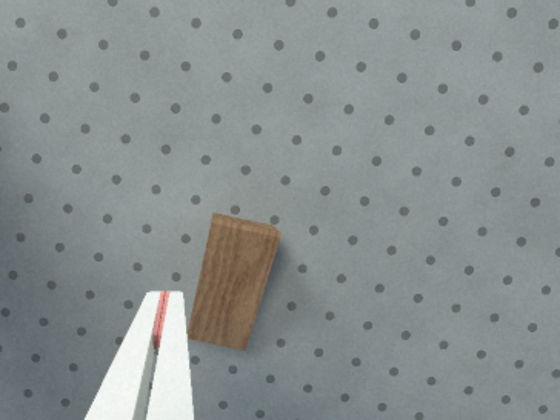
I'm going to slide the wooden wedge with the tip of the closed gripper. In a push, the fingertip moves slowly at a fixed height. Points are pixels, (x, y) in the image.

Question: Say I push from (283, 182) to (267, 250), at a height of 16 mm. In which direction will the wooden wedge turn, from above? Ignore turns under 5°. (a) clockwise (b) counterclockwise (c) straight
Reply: a
